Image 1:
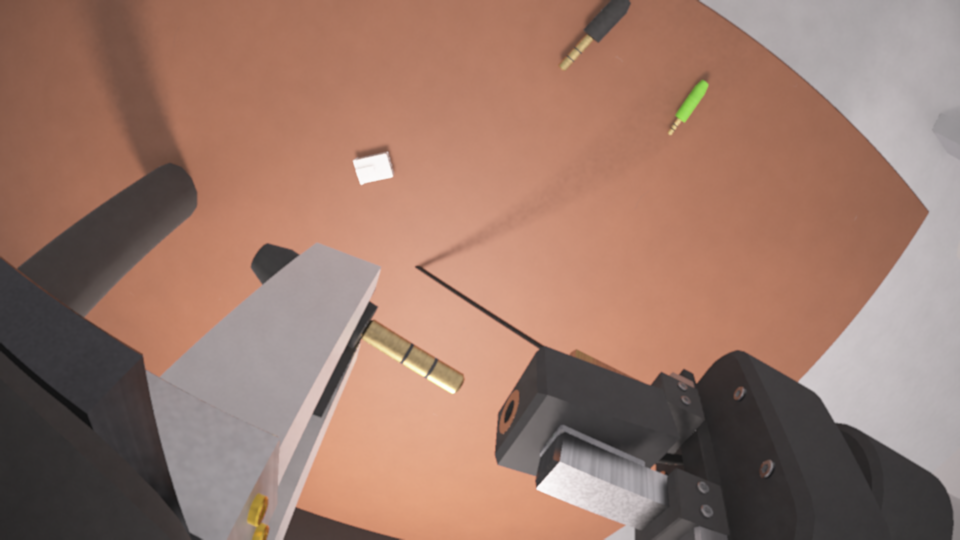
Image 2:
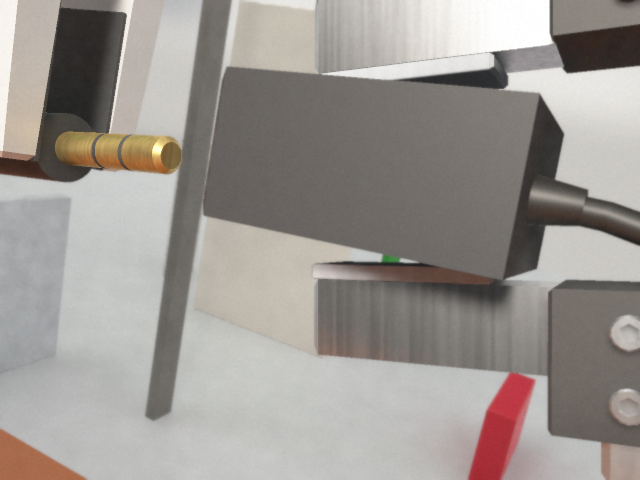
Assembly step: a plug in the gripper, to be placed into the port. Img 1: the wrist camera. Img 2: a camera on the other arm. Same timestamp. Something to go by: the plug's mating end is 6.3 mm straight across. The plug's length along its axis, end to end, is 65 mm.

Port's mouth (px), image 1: (509, 411)
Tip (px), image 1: (460, 385)
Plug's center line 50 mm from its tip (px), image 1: (303, 286)
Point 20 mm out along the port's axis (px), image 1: (441, 387)
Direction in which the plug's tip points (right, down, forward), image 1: [0.84, 0.54, 0.11]
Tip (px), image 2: (171, 155)
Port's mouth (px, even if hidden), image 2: (245, 154)
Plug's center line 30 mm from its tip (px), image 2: (67, 148)
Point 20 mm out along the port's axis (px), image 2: (145, 139)
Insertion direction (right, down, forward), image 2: [0.88, 0.19, -0.43]
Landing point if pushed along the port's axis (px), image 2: (248, 168)
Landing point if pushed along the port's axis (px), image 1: (511, 403)
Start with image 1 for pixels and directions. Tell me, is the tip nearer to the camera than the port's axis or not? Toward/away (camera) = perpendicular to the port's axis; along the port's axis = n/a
No
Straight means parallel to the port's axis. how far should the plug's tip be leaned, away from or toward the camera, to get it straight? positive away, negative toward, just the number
-3.7°
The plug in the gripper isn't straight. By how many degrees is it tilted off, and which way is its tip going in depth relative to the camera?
3.7°, tip away from the camera
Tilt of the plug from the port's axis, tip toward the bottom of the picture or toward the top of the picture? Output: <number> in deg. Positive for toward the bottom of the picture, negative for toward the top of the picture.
9.5
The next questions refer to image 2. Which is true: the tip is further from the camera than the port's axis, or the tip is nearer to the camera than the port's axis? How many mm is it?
Further, 1.2 mm
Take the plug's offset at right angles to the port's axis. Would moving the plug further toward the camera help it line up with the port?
Yes
